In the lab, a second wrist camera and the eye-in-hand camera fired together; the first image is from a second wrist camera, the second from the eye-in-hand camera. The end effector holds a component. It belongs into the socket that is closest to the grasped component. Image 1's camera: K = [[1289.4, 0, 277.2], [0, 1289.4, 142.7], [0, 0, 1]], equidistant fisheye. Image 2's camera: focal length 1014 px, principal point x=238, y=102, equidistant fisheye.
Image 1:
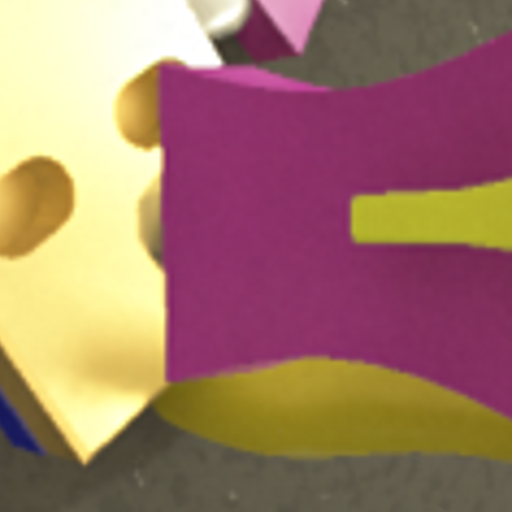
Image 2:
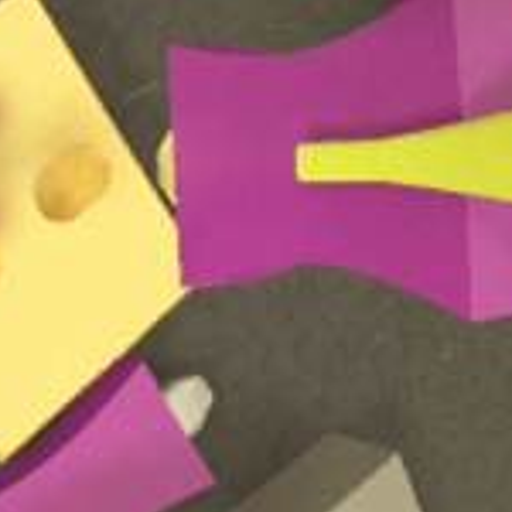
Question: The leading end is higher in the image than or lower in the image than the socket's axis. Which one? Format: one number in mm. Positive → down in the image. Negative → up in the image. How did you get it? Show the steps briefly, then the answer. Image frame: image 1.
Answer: Leading end at x=152, y=220, socket at x=26, y=206
Gap along the axis ≈ 44.6 mm
Pushed straight in, it lands at x=27, y=226
Its miss has a component of 20.1 px down in the image
Scale that way ≈ 5.4 px/mm
Offset = 20.1 / 5.4 = 3.7 mm
So: 3.7

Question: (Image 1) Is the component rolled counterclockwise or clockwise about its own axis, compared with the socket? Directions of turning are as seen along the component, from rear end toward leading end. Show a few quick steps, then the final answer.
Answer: Across its leading end, its midline runs from x=151, y=189 to x=153, y=252
Matched to the socket, that would run from x=173, y=202 to x=130, y=239
So it's rolled about 56° counterclockwise
So: Counterclockwise
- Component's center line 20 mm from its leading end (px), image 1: x=229, y=221
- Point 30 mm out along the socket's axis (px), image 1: x=105, y=200
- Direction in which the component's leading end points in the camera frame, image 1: [-0.63, 0.04, 0.78]
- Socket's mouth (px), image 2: x=72, y=182
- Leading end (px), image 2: x=171, y=167
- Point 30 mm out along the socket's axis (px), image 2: x=135, y=184
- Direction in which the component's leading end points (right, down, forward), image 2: [-0.56, 0.09, 0.82]
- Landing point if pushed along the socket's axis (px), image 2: x=72, y=167
